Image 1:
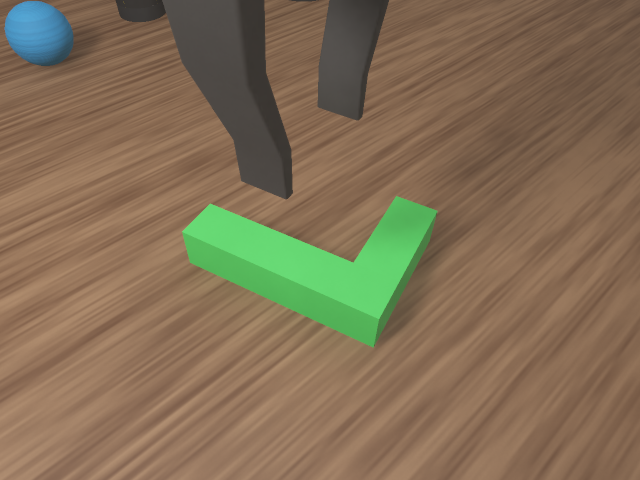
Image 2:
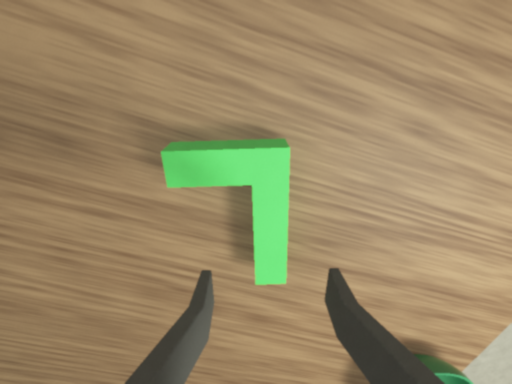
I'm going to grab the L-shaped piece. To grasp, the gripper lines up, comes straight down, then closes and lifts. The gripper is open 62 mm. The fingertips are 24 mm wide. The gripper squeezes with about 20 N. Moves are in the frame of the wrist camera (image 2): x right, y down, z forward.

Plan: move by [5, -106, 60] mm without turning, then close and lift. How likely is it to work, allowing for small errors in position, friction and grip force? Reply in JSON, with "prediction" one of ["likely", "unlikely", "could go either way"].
{"prediction": "unlikely"}
